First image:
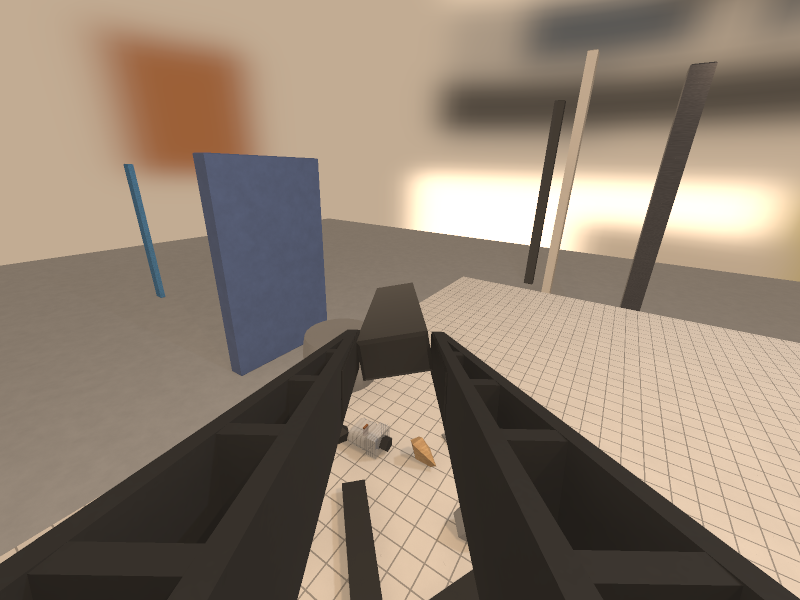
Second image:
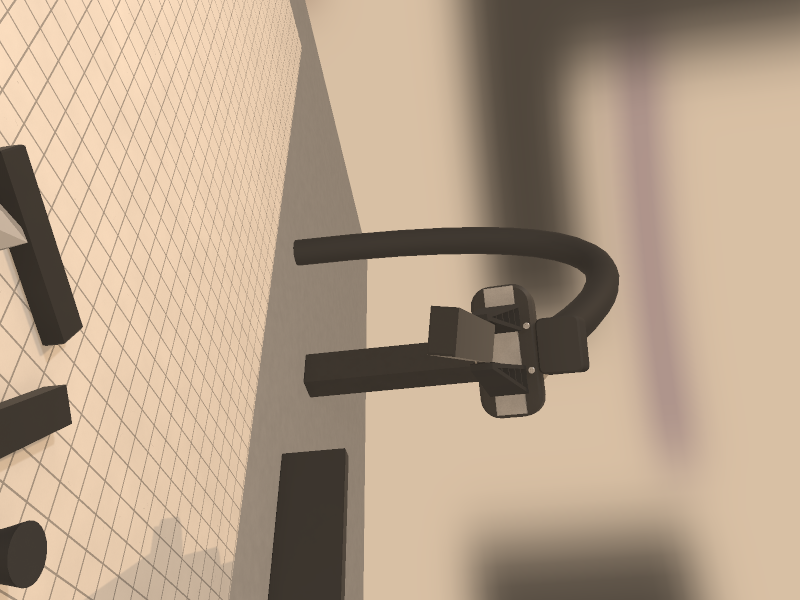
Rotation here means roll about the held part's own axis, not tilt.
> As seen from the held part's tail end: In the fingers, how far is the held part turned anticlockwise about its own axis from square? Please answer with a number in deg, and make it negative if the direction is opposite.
10.6
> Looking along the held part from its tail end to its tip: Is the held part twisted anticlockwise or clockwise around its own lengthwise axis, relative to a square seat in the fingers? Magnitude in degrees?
Anticlockwise, 10.6°
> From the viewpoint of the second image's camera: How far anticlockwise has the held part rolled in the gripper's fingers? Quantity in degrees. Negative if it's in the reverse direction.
-10.6
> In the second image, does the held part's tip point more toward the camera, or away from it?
Toward
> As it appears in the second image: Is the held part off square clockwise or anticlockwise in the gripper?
Clockwise
